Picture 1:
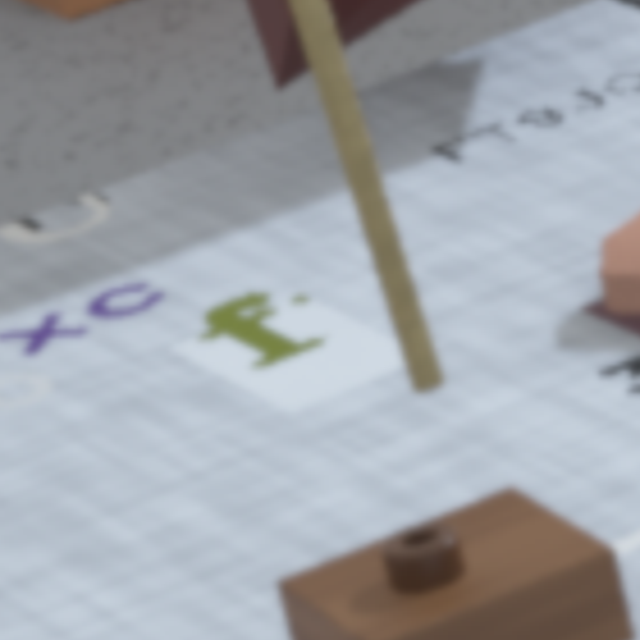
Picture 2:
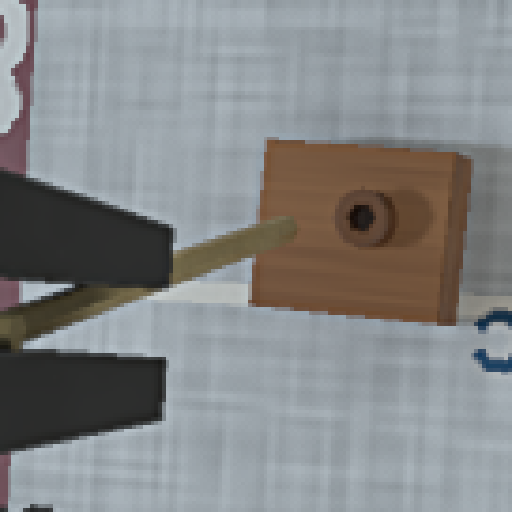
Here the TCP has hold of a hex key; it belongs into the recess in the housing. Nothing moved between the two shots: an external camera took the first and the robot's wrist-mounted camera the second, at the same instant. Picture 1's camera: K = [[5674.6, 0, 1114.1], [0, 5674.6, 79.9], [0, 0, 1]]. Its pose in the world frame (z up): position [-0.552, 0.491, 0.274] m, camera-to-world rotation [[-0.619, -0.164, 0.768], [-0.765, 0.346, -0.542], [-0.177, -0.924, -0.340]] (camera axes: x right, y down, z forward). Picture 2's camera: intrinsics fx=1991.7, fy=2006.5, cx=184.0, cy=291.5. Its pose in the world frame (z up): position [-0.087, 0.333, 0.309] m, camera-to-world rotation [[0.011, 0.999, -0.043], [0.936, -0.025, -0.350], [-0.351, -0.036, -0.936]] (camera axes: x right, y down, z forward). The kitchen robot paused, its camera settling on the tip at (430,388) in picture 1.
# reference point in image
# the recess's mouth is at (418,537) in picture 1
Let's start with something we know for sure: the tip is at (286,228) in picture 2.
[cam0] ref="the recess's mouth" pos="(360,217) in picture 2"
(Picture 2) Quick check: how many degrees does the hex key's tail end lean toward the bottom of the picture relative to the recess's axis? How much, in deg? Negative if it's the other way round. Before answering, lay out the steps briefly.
Tip at (286,228)
50 mm back along its center line: (131,284)
If it were straight, that would be at (134,195)
The difference has a component of 87.5 px toward the bottom of the picture
At about 10.12 px/mm, that's 87.5 / 10.12 = 8.6 mm
Its tail end leans asin(8.6 / 50) = 10° that way, so its tip points toward the top of the picture
=> 10
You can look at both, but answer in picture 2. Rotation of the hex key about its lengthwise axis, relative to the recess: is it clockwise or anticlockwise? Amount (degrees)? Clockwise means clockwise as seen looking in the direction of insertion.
Hard to tell from this view: somewhere between 16° clockwise and 17° anticlockwise. I'd look again from closer, or from another side.
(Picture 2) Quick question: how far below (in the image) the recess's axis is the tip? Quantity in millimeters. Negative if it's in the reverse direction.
3.5
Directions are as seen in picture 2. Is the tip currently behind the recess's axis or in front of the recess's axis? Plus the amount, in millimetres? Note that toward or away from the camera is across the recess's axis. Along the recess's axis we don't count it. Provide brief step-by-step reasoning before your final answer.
Picture 2: tip at (286,228), recess at (360,217)
Picture 1: tip at (430,388), recess at (418,537)
Let g be the gap along the axis, d the offset away from picture 2's camera, and s the offset downward in picture 2
s ≈ 3.5 mm
In picture 2 it looks 8.4 mm out along the axis: 0.28 g + 0.96 d - 0.02 s = 8.4
In picture 1 it looks 13.4 mm out along the axis: 0.92 g + 0.08 d + 0.38 s = 13.4
Solving: g = 12.7 mm, d = 5.1 mm
=> Behind, 5.1 mm
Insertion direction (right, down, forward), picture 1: [0.18, 0.92, 0.34]
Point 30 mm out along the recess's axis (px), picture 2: (290,198)
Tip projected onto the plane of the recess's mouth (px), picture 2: (316,234)
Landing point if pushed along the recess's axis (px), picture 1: (459,508)
